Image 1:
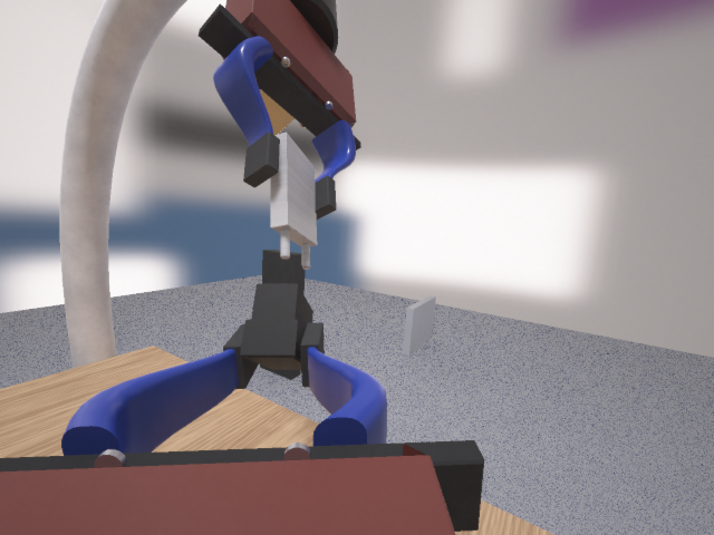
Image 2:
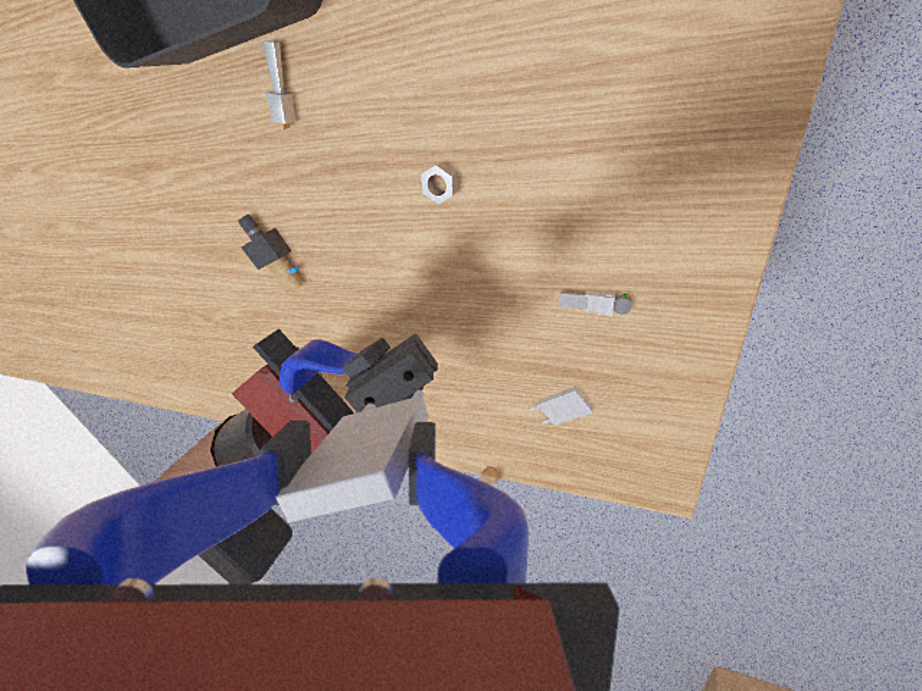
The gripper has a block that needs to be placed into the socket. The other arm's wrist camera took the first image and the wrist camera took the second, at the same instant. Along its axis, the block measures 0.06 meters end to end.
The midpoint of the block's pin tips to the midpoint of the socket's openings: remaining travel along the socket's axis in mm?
19 mm
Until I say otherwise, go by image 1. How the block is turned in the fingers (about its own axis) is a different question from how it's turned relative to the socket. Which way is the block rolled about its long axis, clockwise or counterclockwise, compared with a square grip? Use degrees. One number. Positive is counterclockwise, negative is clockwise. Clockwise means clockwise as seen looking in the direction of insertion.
20.0
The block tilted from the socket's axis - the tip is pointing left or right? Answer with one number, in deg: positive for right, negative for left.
6.4
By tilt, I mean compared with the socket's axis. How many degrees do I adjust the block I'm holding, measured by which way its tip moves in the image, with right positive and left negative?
-6.4°
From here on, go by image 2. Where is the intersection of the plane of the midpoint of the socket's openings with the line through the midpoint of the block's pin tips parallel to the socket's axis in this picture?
[399, 384]
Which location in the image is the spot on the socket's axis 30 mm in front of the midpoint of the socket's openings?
[380, 418]
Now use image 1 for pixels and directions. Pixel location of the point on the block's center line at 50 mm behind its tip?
[294, 169]
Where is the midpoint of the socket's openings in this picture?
[288, 298]
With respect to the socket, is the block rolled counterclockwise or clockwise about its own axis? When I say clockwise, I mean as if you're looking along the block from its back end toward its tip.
clockwise
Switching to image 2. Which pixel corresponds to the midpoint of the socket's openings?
[388, 389]
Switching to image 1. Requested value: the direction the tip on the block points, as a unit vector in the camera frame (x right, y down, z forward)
[0.07, 0.97, -0.25]
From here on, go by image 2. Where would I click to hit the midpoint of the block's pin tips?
[395, 401]
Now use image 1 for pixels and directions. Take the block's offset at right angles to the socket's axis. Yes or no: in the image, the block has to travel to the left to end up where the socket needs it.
Yes
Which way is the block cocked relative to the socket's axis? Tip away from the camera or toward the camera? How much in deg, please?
away, 8.1°
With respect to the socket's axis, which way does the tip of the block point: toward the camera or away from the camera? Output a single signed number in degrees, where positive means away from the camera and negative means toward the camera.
8.1
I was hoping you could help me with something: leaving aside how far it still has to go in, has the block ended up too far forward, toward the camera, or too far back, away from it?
back
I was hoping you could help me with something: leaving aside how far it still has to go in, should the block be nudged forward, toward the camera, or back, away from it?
forward
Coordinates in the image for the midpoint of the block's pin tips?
[296, 263]
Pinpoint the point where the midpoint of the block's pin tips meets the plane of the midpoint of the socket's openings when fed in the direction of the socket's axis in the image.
[292, 302]
